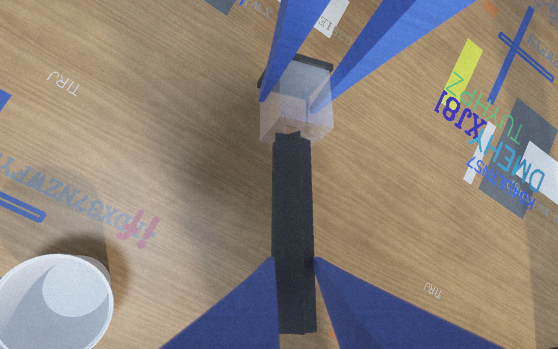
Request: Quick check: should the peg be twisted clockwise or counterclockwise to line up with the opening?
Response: clockwise
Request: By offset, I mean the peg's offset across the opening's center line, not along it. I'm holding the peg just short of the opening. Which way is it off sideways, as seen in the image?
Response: Left.
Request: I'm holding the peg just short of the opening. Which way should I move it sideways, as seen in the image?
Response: Right.
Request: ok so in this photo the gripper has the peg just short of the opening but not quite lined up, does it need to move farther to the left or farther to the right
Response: farther to the right
